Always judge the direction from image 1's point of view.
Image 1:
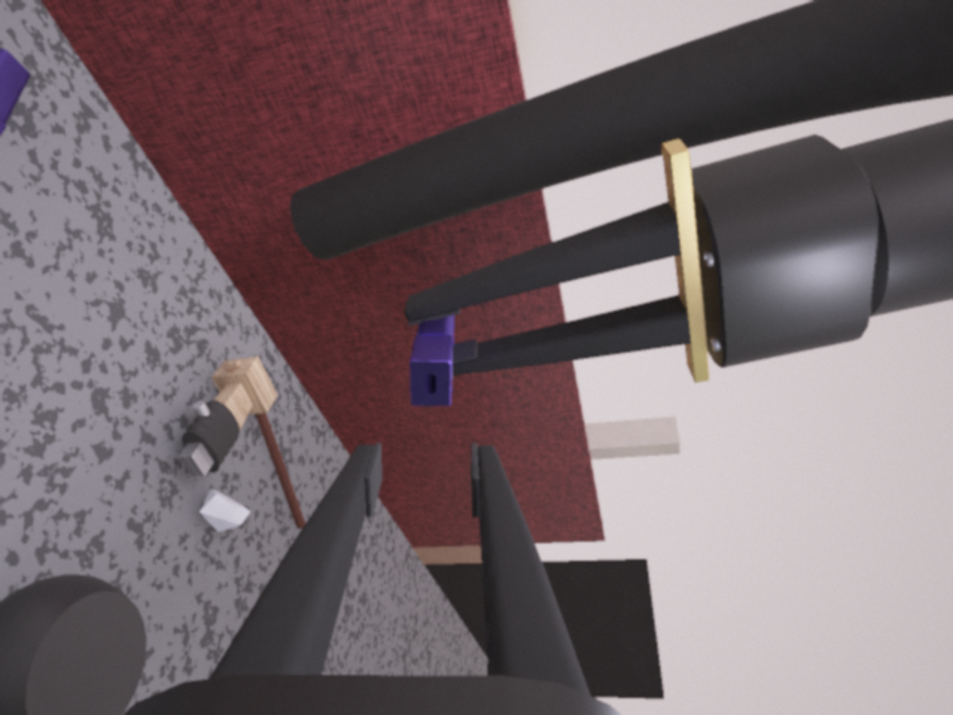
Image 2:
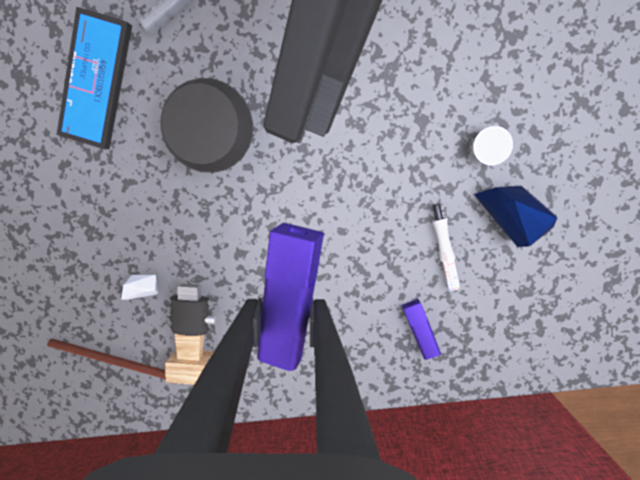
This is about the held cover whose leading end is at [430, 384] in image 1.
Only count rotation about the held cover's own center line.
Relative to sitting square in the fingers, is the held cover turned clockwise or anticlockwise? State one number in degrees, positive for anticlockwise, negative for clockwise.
-18
